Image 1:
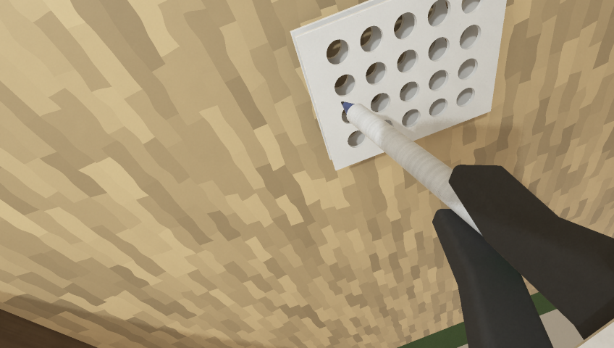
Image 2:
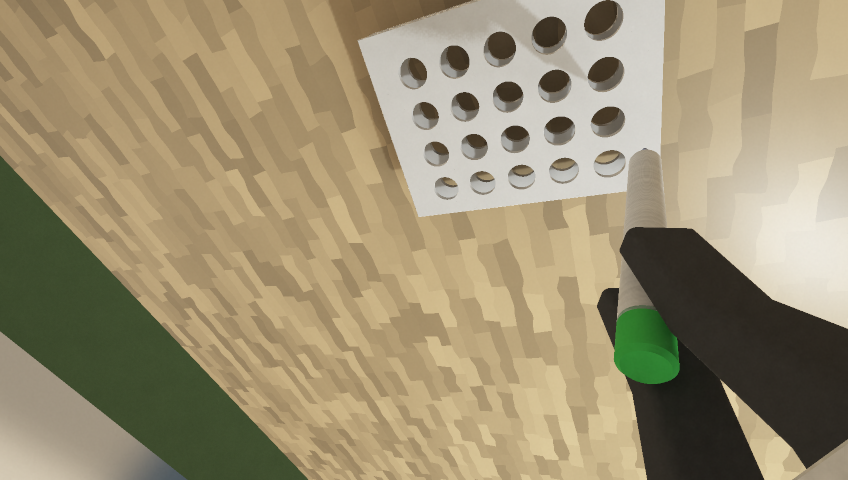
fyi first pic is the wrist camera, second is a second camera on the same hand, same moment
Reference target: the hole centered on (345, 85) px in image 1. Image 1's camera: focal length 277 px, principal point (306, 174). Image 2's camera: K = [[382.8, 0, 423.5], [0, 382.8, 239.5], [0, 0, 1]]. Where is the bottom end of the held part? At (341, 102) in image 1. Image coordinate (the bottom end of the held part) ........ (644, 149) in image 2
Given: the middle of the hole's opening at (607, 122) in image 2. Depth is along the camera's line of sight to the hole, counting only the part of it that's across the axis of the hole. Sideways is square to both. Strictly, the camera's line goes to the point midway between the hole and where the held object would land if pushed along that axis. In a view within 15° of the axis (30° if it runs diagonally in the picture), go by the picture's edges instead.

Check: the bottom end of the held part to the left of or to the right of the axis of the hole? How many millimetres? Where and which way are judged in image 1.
11.1 mm left
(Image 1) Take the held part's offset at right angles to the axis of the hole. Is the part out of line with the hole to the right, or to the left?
left
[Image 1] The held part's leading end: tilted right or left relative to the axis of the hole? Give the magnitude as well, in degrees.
10° left
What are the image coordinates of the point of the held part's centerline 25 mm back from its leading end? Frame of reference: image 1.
(366, 121)
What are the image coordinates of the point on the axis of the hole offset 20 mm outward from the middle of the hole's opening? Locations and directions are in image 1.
(356, 97)
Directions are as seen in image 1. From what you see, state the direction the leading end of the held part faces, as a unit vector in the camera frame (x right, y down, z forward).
[-0.38, -0.56, 0.73]
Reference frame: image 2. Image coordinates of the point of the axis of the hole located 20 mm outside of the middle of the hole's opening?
(613, 138)
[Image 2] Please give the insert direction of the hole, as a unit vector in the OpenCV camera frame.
[0.25, -0.58, 0.78]
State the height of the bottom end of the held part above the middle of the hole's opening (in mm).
26.5
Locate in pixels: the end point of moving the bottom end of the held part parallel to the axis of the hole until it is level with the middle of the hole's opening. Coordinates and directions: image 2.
(633, 126)
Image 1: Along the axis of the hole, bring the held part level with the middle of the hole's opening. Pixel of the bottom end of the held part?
(328, 85)
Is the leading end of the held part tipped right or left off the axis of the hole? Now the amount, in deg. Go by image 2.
8° right
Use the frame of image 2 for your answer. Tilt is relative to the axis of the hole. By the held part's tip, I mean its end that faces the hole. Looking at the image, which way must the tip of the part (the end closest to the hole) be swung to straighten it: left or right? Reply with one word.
left
